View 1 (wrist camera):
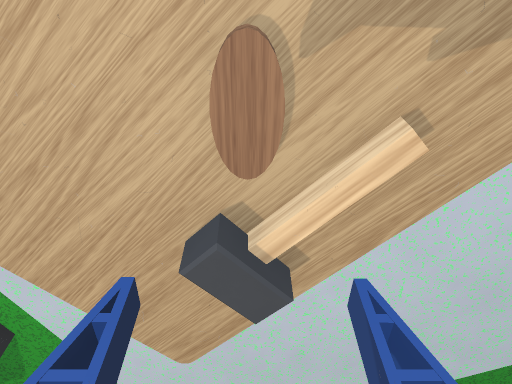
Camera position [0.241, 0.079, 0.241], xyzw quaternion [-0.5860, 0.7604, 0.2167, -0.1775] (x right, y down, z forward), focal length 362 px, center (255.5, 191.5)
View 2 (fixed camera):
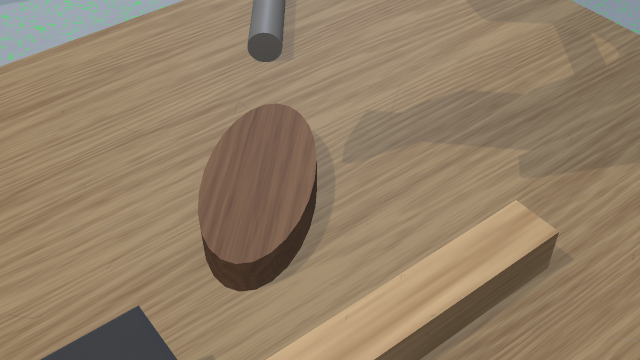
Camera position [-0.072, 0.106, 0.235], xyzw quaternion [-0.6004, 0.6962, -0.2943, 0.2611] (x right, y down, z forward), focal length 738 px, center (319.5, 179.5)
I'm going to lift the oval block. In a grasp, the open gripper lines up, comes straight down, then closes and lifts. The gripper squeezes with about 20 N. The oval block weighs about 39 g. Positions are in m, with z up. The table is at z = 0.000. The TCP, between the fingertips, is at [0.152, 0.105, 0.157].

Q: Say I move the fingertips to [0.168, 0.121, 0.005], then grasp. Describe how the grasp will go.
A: A finger hits the oval block on the way in.
